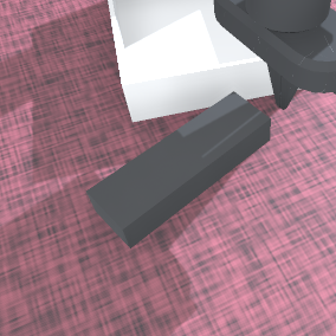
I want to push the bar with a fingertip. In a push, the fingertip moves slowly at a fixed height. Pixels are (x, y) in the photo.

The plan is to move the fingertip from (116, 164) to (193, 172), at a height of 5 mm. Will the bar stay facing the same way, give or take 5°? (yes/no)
no
